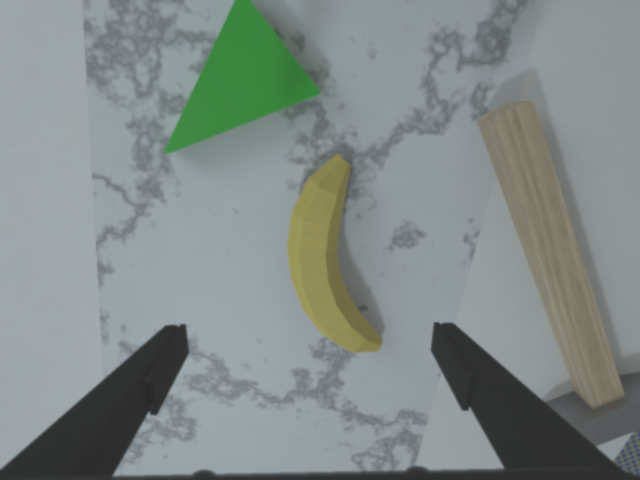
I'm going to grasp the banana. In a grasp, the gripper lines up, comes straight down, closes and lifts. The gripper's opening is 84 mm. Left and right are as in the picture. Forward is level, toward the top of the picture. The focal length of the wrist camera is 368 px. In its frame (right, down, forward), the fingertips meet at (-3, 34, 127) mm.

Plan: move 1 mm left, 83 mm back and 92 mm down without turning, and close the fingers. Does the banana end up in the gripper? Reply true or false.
false
